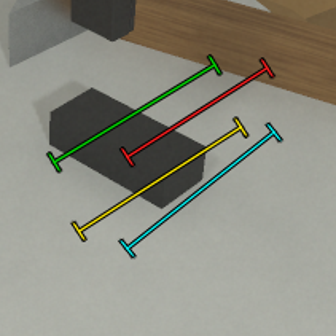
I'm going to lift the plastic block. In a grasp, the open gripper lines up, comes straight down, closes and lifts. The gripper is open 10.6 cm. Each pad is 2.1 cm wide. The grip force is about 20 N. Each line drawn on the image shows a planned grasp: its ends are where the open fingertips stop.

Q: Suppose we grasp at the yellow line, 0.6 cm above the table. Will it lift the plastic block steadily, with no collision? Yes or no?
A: Yes
